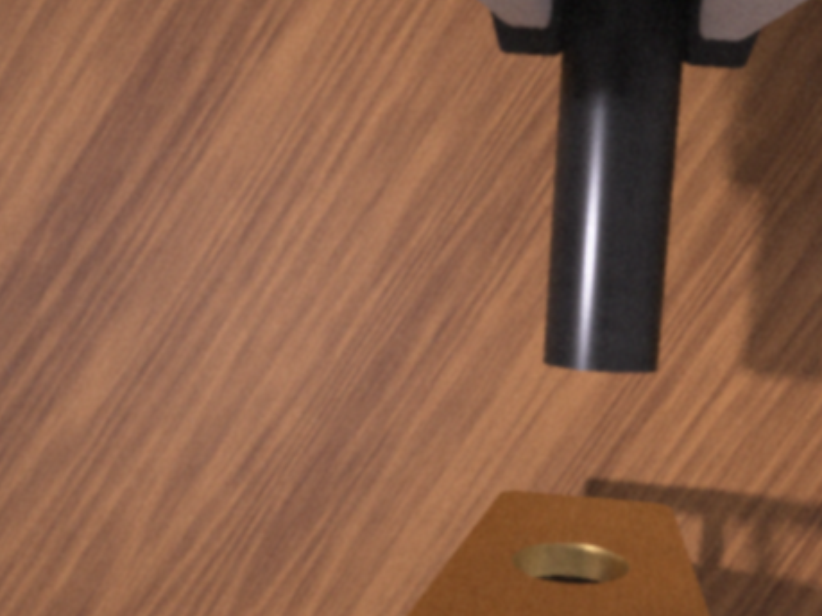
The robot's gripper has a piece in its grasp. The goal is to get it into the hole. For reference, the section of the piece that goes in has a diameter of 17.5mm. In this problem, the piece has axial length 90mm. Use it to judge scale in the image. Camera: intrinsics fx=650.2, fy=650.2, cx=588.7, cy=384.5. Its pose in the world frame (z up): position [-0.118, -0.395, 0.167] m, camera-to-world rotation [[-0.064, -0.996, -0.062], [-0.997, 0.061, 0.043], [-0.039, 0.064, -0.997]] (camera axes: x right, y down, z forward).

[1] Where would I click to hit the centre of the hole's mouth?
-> (570, 561)
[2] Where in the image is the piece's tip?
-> (600, 365)
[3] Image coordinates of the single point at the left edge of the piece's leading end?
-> (542, 361)
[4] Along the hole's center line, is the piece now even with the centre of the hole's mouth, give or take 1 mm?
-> no
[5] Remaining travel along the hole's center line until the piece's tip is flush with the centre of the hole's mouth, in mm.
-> 30.9 mm
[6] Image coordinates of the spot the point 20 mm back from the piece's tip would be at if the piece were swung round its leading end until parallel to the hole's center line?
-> (611, 232)
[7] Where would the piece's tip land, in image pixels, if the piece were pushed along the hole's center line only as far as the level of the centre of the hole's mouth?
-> (583, 564)
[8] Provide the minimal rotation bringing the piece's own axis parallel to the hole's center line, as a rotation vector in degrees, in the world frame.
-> [1, 4, -1]
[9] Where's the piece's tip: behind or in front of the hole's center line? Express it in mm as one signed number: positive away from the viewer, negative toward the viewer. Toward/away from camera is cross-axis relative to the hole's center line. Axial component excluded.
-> -0.5
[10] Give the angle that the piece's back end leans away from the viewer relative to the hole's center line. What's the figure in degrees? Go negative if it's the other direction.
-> -4
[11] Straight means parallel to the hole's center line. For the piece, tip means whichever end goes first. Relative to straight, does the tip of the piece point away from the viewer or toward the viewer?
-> away
